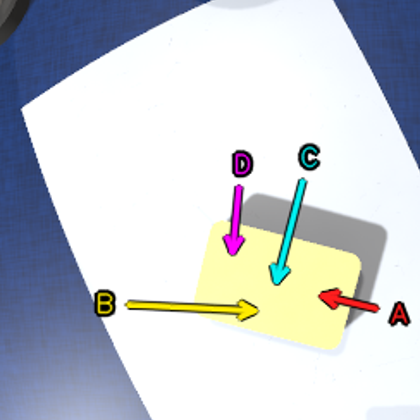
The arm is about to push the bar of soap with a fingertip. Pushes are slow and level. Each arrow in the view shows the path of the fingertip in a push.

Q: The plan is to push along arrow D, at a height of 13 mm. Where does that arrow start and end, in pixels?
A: From [238, 187] to [232, 251]

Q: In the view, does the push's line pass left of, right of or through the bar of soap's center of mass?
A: Left of it

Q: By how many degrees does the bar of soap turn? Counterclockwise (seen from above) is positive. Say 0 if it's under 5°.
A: 21
